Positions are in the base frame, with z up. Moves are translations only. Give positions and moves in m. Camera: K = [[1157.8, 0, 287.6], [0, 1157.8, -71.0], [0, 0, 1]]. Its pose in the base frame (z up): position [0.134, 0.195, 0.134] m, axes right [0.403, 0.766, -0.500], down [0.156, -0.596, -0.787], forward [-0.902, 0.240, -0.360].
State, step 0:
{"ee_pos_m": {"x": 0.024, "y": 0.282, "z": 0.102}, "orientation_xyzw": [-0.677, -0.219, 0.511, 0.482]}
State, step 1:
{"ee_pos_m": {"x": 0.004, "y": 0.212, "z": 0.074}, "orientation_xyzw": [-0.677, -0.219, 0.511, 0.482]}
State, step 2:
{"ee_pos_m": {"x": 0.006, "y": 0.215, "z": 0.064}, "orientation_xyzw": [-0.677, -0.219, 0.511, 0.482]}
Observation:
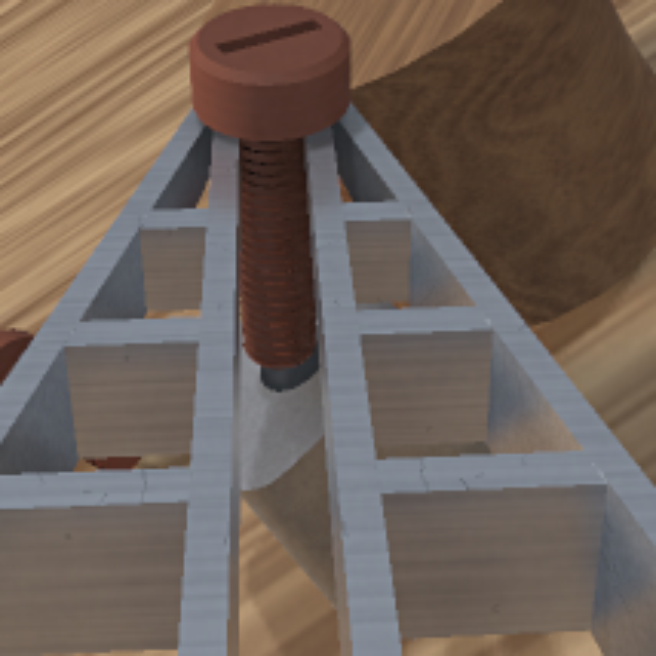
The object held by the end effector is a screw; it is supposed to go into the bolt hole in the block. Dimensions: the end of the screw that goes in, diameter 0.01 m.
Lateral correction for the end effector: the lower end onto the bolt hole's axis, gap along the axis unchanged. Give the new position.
{"x": 0.005, "y": 0.215, "z": 0.064}
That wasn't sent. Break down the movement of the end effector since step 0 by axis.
{"x": -0.018, "y": -0.067, "z": -0.038}
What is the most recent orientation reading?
[-0.677, -0.219, 0.511, 0.482]
